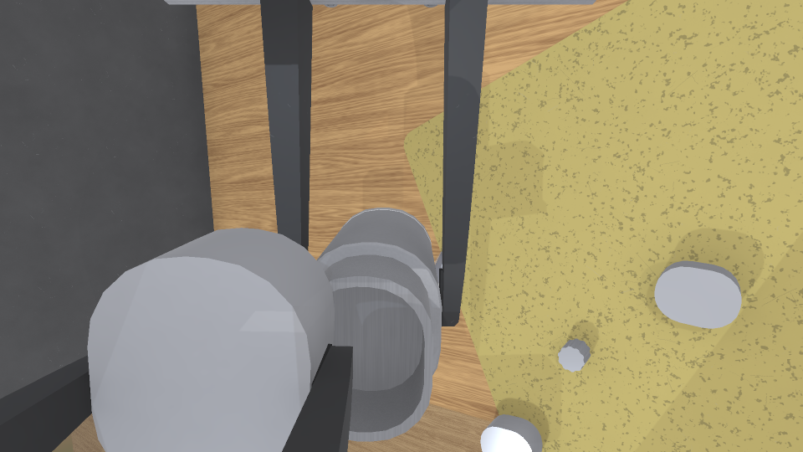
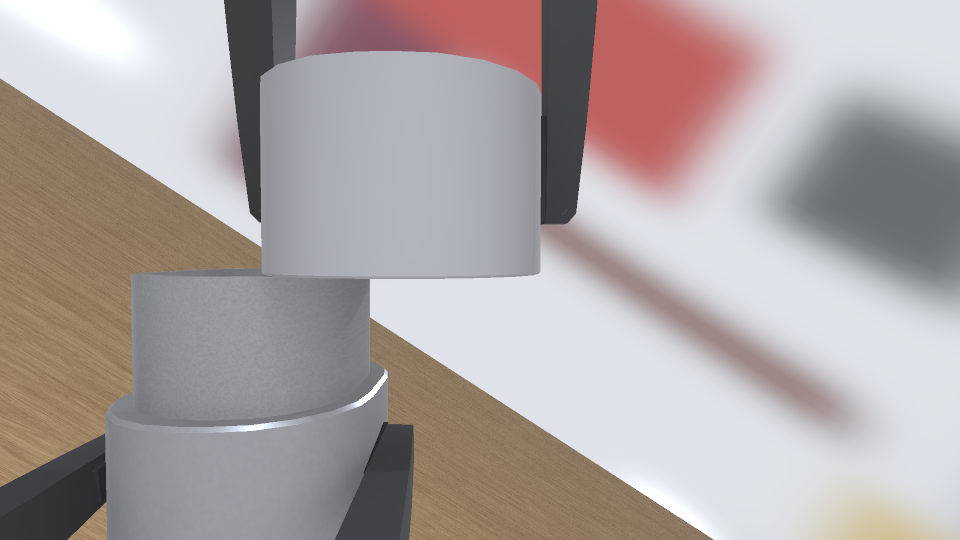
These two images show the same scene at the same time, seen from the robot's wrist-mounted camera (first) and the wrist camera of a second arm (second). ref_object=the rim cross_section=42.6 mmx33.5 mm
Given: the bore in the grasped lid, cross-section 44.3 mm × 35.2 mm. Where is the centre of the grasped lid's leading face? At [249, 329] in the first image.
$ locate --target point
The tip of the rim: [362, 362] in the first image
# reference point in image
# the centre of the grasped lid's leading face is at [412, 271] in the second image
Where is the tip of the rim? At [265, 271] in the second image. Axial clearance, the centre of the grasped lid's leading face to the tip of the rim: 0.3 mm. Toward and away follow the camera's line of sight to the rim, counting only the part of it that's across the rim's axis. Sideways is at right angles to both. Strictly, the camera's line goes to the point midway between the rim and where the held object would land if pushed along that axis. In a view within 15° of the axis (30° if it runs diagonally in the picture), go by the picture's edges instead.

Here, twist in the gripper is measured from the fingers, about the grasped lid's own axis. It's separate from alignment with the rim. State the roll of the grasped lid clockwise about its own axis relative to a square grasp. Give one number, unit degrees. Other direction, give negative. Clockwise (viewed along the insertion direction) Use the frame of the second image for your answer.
3.3
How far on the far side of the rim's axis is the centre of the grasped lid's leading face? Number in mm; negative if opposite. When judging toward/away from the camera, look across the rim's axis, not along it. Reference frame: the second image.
-15
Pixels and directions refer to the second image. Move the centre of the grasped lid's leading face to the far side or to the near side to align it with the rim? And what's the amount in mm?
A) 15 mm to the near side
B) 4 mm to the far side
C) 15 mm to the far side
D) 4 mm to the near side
C
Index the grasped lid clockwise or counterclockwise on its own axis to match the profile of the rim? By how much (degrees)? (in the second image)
Counterclockwise, 3.4°
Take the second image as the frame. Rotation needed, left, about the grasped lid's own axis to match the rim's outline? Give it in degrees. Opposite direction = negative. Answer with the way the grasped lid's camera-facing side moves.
-3.4
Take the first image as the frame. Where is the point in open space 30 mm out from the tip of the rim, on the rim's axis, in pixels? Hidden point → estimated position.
[344, 446]
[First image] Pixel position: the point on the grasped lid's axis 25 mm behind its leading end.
[201, 387]
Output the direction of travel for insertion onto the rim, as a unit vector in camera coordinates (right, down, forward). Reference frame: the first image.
[0.03, -0.19, 0.98]
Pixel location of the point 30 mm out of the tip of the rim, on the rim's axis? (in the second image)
[264, 98]
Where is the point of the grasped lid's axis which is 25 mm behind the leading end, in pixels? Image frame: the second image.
[412, 114]
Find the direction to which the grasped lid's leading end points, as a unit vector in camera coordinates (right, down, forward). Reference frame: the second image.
[0.00, 1.00, 0.03]
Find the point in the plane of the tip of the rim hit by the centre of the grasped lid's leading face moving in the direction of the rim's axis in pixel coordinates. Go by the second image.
[412, 273]
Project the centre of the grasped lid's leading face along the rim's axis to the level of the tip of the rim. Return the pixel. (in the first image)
[250, 329]
